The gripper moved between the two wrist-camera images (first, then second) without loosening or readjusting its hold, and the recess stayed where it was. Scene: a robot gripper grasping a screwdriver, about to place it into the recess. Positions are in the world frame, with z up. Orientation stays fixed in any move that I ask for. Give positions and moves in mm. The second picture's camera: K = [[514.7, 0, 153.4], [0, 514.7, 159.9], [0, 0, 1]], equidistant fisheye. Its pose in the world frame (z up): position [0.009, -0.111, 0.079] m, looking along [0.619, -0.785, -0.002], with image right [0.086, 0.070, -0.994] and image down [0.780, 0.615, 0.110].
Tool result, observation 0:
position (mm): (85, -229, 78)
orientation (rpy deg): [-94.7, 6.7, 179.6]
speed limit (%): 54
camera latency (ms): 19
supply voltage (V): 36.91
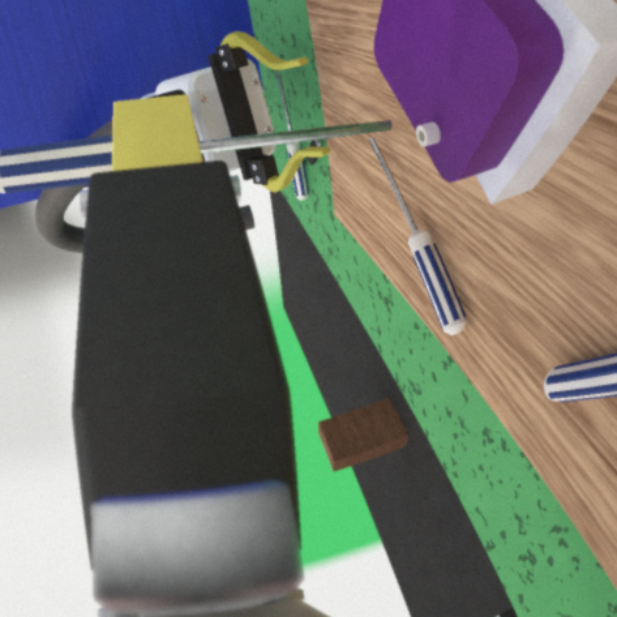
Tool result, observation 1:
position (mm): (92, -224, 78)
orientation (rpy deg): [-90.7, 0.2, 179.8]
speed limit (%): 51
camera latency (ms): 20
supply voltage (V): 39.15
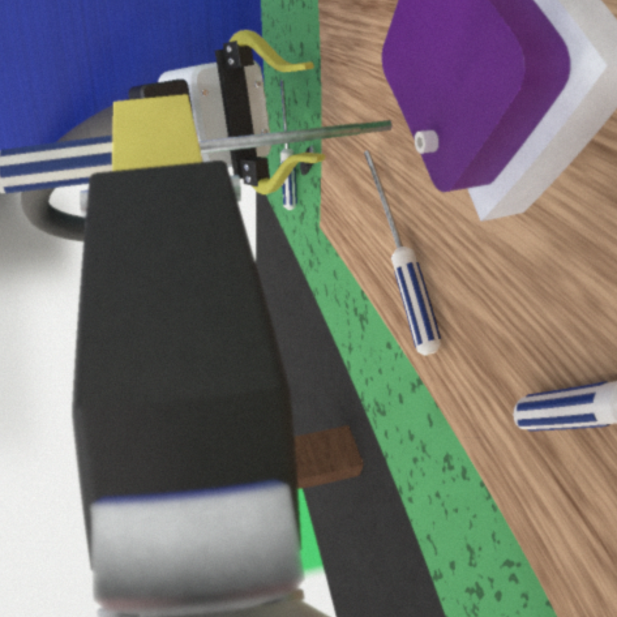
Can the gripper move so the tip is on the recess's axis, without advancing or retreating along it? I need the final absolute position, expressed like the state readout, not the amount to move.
(102, -226, 78)
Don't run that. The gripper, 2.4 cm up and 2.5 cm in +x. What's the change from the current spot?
(25, 0, 24)
